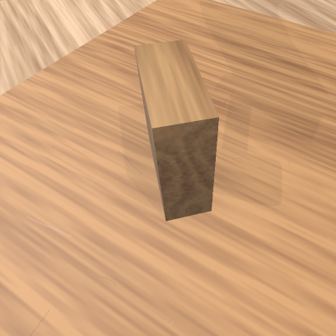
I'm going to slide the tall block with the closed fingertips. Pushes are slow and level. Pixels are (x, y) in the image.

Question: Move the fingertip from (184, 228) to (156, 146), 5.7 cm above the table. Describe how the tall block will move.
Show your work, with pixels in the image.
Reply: In the image, it goes mostly up.
The center of mass is at (175, 133). Projected to the push's height, it's at (173, 113).
The push's line passes left of the center of mass.
Pushing up, left of the center of mass, turns it clockwise.
Answer: It slides, and turns clockwise by about 30° (seen from above).
